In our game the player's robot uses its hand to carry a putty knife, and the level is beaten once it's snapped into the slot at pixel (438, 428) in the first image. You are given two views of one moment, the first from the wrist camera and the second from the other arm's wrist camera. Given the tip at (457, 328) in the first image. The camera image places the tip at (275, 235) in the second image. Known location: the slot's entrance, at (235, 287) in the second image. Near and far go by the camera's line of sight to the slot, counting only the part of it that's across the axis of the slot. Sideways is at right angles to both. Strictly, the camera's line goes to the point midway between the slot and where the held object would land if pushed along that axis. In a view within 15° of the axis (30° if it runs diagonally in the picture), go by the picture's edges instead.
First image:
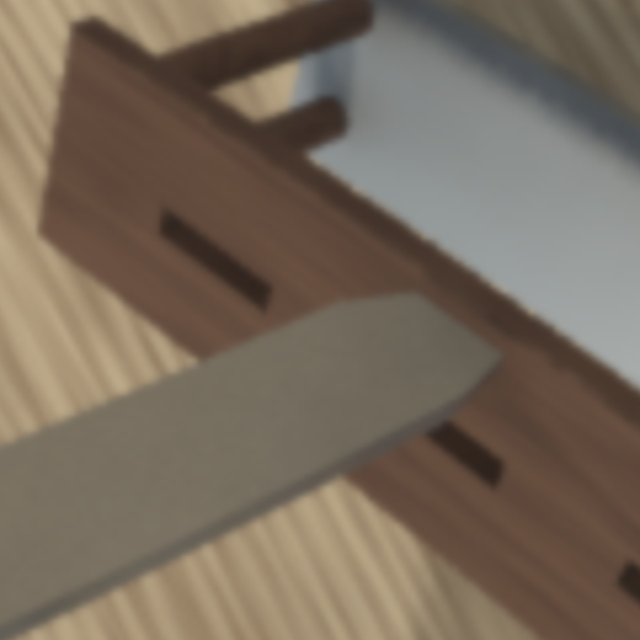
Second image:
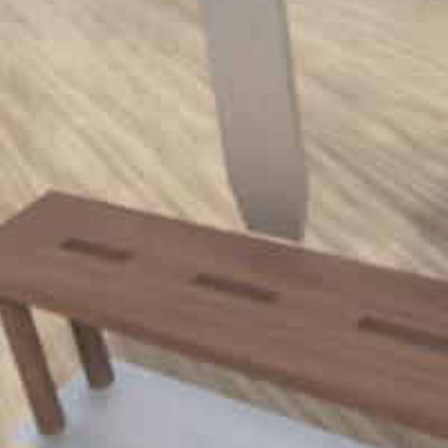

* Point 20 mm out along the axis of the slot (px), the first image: (273, 522)
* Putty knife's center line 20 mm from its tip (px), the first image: (292, 407)
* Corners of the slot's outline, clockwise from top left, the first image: (381, 368), (505, 463), (495, 490), (373, 396)
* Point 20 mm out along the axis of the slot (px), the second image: (208, 163)
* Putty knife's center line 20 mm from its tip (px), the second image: (256, 110)
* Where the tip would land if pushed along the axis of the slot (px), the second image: (277, 245)
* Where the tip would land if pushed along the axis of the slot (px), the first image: (471, 320)
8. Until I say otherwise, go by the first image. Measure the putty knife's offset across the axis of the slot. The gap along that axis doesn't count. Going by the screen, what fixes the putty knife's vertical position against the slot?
Bring it lower
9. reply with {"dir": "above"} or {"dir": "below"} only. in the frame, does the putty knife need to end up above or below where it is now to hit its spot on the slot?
{"dir": "below"}
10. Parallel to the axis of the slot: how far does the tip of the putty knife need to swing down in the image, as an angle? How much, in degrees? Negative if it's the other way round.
-1
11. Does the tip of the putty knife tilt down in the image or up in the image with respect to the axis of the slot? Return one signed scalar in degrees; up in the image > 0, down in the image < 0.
-1
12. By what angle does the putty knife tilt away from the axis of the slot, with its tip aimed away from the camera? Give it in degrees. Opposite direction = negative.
3
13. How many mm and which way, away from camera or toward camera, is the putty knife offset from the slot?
9 mm toward the camera.
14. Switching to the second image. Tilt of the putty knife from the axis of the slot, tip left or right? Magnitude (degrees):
2° left
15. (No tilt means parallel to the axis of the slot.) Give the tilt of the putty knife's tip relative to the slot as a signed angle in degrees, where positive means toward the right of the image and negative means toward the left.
-2°
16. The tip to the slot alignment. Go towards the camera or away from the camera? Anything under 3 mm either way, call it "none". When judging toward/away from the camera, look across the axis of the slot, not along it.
Towards
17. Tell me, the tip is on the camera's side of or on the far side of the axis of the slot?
Far side
